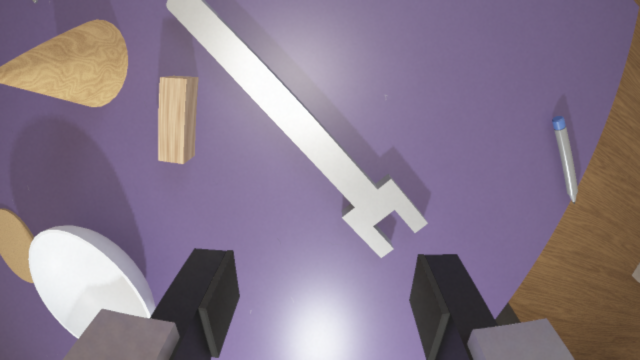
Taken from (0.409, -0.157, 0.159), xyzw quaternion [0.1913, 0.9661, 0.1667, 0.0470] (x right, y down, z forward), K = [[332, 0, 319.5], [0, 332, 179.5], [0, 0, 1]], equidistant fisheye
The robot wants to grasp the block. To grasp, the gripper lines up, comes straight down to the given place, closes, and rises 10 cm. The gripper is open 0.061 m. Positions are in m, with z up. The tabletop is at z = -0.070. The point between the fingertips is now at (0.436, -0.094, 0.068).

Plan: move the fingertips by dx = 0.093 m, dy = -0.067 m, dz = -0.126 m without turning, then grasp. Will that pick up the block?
Yes

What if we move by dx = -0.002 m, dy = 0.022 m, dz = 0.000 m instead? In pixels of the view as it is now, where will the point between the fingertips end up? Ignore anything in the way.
(351, 319)

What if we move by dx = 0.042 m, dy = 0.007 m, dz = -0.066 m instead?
(261, 237)
